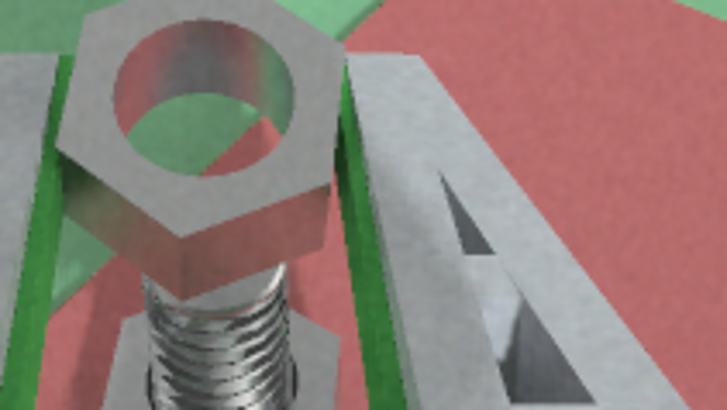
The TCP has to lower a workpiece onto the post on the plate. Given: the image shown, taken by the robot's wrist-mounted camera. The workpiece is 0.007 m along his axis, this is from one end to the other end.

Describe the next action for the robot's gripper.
Swing the workpiece's rear end 2° left and 16° to the far side, pivoting on its bottom. Move the workpiece 1.3 mm to the far side. Then slide it straight on.

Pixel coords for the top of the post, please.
[213, 256]

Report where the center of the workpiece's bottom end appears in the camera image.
[203, 167]

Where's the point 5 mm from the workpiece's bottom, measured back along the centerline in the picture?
[203, 115]

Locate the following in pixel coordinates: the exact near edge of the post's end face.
[217, 312]

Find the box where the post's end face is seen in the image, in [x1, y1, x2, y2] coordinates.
[141, 203, 284, 312]

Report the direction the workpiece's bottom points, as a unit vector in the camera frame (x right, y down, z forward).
[0.00, 0.66, 0.75]

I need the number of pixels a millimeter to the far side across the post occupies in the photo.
14.2

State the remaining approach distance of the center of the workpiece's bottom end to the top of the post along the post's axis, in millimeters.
7.9 mm

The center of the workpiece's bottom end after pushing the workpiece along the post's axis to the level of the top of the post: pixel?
[211, 275]

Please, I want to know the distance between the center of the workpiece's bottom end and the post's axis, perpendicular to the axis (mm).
1.4 mm
